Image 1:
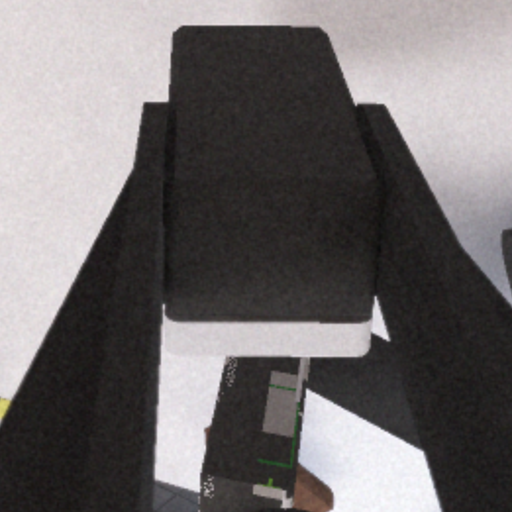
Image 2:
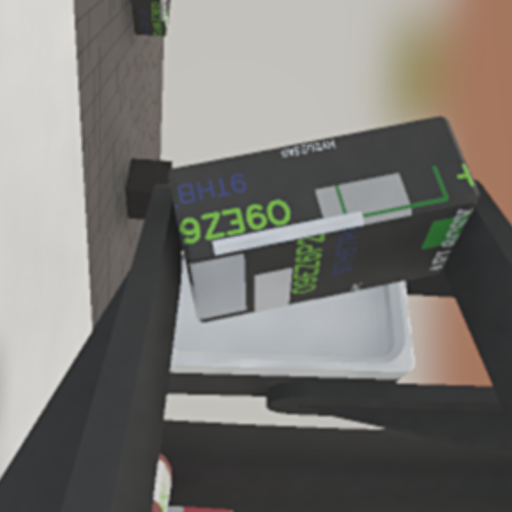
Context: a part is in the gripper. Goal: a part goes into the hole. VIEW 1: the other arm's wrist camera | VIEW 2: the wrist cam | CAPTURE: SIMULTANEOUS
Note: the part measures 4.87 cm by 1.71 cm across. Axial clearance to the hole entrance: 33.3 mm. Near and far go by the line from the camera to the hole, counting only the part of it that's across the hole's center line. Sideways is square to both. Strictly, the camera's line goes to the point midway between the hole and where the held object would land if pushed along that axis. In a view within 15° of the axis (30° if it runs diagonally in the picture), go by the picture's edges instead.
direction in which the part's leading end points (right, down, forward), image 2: [0.03, 0.49, 0.87]

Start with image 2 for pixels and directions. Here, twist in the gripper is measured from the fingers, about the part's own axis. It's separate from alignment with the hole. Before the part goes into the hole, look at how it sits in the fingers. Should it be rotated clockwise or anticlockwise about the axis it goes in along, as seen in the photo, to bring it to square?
It should be rotated clockwise.

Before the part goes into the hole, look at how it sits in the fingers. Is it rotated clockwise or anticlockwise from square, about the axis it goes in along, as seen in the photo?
It's rotated anticlockwise from square.
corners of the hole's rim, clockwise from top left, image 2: (165, 250), (388, 260), (399, 355), (161, 347)

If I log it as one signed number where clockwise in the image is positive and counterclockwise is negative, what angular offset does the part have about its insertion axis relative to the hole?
-12°

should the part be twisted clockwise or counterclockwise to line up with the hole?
clockwise
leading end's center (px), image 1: (264, 375)
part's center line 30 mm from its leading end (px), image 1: (256, 464)
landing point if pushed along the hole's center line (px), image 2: (280, 315)
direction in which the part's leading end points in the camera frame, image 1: [0.02, -0.84, -0.55]

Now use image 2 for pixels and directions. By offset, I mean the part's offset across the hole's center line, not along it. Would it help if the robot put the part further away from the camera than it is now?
Yes

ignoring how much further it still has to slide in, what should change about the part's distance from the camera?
make it farther
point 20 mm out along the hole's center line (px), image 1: (250, 323)
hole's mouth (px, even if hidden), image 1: (254, 237)
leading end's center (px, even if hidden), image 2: (310, 260)

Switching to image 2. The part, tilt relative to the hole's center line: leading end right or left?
right

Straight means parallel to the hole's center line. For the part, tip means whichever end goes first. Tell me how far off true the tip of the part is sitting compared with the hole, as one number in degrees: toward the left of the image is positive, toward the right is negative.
-8°
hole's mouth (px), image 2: (280, 302)
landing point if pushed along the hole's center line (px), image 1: (271, 237)

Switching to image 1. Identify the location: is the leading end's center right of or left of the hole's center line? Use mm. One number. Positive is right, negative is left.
+3.2

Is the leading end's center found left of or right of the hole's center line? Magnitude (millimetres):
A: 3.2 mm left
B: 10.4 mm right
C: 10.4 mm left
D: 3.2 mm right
D
